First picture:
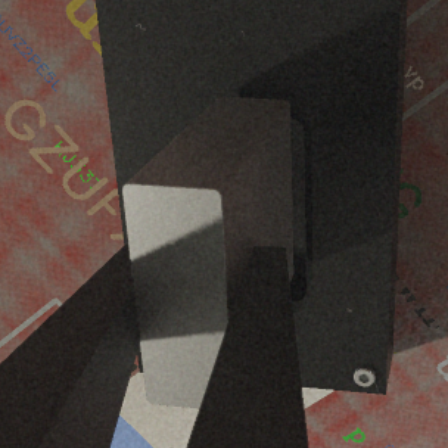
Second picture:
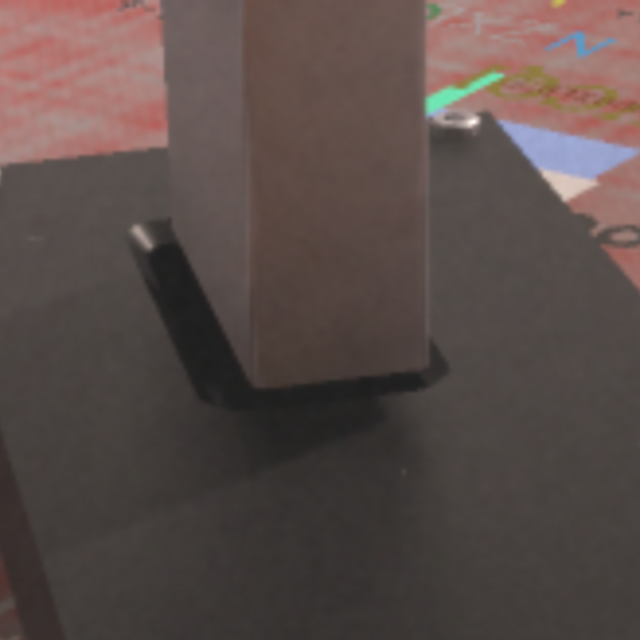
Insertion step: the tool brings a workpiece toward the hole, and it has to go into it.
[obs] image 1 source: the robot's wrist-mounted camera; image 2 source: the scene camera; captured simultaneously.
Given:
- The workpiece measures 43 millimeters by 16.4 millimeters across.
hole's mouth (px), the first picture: (261,215)
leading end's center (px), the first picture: (256,191)
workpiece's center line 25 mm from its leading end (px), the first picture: (226,236)
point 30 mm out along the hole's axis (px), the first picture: (226,273)
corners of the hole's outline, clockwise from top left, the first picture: (213,116), (302,121), (304,306), (224,299)
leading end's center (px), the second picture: (292,292)
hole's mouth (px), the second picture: (278,299)
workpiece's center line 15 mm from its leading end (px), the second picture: (288,142)
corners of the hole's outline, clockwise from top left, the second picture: (139,228), (325,207), (436,379), (223,405)
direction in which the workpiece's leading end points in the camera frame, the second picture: [0.05, 0.82, 0.57]
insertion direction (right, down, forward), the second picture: [0.05, 0.82, 0.57]
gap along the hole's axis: 3.7 mm
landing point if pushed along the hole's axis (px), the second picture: (293,328)
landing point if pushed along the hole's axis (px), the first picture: (260,185)
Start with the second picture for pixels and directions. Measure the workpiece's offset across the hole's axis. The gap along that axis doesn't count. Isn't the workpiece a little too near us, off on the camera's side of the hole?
Yes
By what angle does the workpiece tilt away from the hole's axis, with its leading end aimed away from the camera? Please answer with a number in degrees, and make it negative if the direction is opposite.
0.0
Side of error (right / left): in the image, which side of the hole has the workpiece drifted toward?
Right
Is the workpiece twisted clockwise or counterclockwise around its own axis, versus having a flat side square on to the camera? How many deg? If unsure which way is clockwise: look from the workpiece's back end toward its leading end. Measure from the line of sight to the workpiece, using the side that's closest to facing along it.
11.5° counterclockwise
